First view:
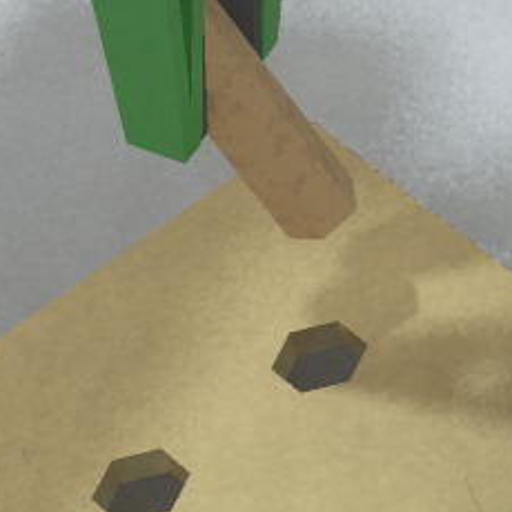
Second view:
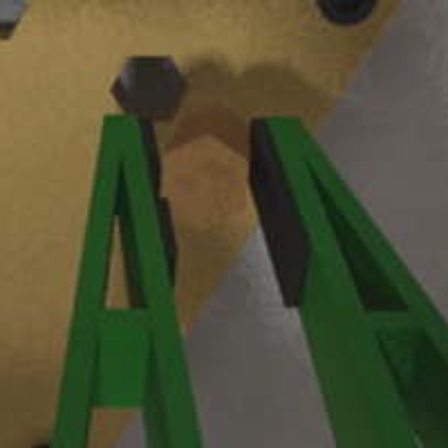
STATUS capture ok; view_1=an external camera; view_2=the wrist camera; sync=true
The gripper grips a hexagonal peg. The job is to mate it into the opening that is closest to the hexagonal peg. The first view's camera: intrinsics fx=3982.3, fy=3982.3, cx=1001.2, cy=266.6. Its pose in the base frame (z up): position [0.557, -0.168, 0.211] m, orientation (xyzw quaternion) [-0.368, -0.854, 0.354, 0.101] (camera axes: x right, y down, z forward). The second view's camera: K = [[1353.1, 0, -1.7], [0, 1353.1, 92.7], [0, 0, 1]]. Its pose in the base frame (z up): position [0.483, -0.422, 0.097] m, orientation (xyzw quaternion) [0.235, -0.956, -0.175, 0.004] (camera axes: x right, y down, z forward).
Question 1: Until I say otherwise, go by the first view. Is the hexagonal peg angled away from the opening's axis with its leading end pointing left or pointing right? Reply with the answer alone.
right
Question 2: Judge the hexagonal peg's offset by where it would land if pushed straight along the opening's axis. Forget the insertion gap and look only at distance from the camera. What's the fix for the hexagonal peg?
Move it toward the camera.
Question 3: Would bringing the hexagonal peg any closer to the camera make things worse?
No
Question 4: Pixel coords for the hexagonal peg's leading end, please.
(321,209)
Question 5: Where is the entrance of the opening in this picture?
(319,356)
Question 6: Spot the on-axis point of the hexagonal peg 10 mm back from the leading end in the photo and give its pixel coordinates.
(262,132)
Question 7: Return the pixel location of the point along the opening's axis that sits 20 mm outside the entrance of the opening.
(266,193)
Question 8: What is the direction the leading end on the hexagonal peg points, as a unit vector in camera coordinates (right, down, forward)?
[0.37, 0.62, 0.70]
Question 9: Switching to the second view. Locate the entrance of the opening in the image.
(150,89)
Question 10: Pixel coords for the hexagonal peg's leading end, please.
(214,139)
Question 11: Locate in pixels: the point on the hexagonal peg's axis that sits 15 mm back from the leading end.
(209,159)
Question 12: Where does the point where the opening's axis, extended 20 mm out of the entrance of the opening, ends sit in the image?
(156,164)
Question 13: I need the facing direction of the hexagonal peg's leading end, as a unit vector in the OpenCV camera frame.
[0.18, -0.07, 0.98]
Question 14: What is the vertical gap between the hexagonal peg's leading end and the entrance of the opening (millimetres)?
12
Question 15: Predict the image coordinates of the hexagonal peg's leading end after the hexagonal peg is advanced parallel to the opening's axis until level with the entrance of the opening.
(205,95)
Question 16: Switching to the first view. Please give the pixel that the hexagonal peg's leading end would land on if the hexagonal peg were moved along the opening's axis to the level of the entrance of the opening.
(352,309)
